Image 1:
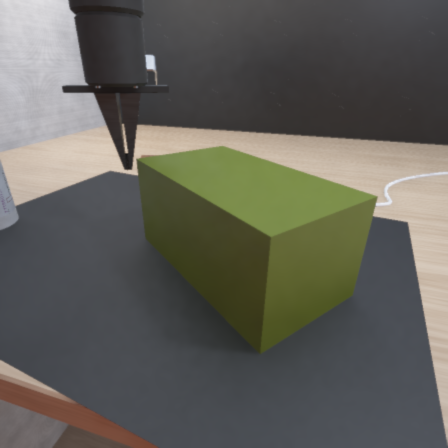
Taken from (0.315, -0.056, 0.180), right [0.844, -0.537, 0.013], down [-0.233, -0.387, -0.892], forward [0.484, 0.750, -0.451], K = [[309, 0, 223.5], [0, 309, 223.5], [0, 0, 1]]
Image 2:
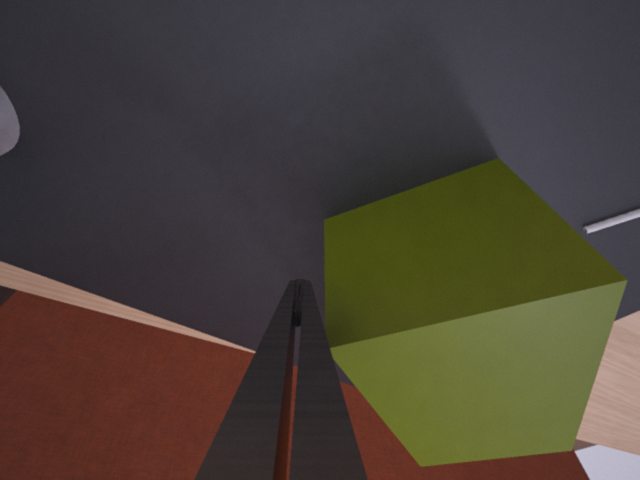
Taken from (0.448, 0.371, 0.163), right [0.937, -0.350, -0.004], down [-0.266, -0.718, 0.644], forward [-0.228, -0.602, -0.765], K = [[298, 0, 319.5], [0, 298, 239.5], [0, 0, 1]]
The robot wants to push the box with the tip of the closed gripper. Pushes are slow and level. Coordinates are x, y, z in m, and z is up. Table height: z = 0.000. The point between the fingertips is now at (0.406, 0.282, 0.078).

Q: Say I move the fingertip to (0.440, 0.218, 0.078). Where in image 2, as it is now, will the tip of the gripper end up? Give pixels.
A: (406, 347)

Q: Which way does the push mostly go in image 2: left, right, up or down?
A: right

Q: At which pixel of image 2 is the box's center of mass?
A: (452, 339)

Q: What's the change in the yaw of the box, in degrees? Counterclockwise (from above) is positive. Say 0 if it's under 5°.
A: 0

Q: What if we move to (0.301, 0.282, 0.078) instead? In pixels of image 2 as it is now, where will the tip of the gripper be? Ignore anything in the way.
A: (111, 333)

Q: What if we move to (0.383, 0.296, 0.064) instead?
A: (244, 256)
